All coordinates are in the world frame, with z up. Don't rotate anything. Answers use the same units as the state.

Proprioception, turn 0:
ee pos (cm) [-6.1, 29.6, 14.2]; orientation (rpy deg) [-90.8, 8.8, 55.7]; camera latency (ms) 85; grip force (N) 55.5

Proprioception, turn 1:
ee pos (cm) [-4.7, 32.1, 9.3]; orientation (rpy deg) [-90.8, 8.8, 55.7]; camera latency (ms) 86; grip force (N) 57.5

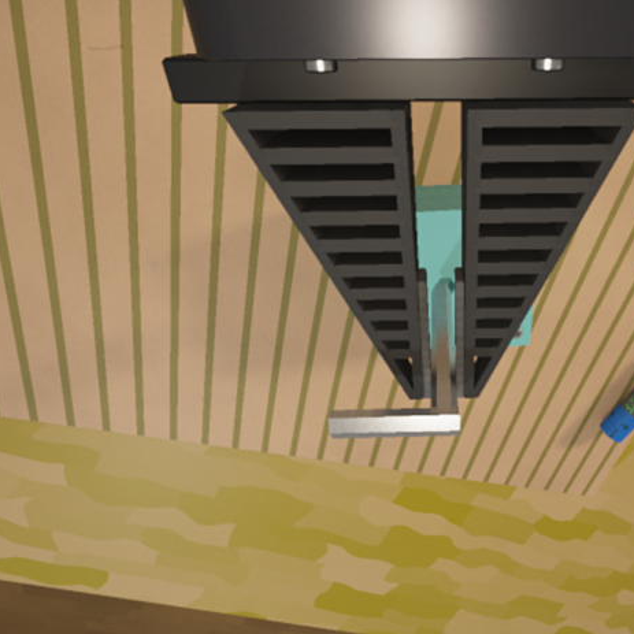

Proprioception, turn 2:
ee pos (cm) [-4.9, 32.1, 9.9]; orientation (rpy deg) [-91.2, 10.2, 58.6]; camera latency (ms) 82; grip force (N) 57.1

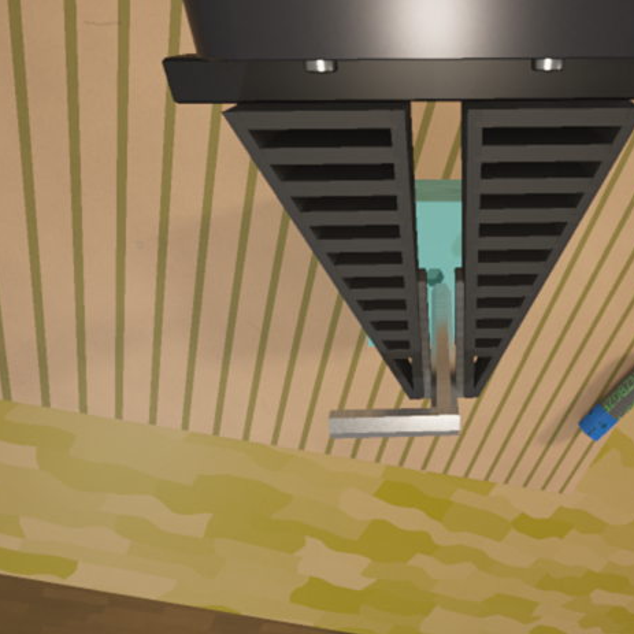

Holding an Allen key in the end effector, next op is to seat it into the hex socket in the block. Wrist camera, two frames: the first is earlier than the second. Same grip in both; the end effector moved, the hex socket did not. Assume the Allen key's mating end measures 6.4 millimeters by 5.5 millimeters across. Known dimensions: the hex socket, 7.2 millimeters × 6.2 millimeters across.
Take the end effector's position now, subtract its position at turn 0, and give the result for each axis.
[1.2, 2.5, -4.3]
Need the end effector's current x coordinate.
-4.9 cm
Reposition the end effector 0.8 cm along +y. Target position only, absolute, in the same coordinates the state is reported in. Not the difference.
[-4.9, 32.9, 9.9]
